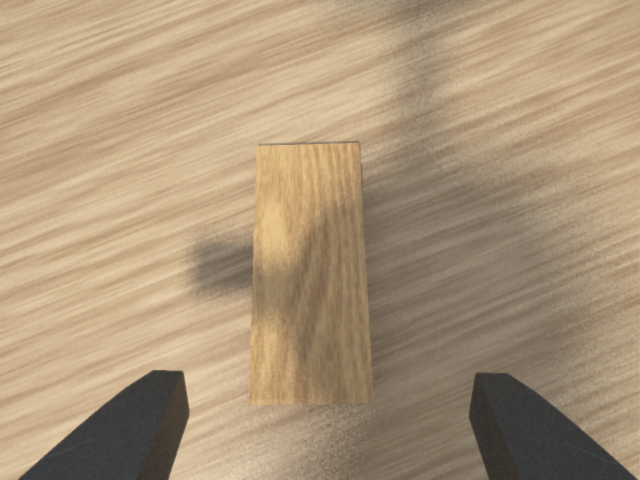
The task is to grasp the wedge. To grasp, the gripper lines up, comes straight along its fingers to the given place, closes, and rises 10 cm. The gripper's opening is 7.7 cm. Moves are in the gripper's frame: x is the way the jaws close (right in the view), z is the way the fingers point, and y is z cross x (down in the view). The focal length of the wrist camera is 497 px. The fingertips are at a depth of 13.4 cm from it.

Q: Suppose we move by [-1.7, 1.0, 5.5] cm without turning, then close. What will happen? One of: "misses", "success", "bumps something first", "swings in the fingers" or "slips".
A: success

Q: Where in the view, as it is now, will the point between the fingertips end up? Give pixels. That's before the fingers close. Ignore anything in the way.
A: [284, 310]

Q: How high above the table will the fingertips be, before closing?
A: 1.5 cm

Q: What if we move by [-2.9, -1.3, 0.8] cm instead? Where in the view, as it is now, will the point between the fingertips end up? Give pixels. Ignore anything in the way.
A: [222, 336]
